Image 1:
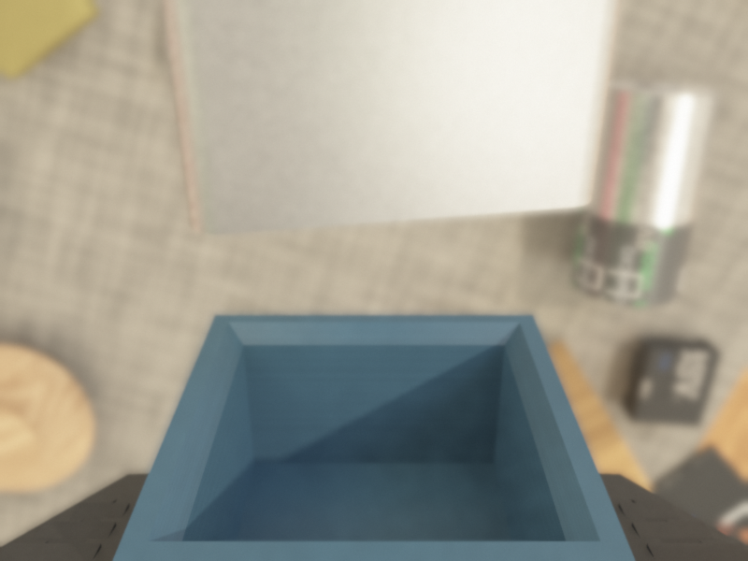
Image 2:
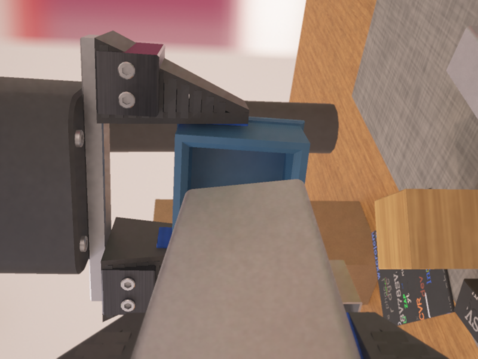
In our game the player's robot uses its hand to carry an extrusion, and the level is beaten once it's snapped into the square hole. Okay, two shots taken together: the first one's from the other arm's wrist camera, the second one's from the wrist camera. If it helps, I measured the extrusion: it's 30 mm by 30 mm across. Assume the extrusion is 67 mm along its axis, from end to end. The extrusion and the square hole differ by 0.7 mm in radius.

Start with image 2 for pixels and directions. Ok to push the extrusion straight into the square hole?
Not yet. Tilt the extrusion's rear end 2° right, pivoting on its tip. Turn it 11° clockwise, as seen from its rear end. Shift the extrusion 2.5 mm left. Then slide it straight in.
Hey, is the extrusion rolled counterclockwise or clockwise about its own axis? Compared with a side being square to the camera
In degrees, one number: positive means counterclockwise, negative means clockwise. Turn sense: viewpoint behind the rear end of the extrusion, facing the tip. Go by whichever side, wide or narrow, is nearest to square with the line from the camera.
5
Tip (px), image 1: [367, 154]
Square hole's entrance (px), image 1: [373, 408]
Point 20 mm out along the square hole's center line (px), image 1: [373, 220]
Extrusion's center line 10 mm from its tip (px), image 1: [366, 37]
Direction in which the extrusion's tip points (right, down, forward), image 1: [0.00, 0.88, 0.47]
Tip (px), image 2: [249, 238]
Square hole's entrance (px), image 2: [237, 201]
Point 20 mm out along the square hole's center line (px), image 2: [239, 230]
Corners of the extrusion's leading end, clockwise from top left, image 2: [183, 190], [304, 178], [311, 283], [199, 293]
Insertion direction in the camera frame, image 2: [-0.02, -0.35, 0.94]
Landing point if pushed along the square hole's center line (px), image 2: [246, 200]
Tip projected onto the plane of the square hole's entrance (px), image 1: [368, 393]
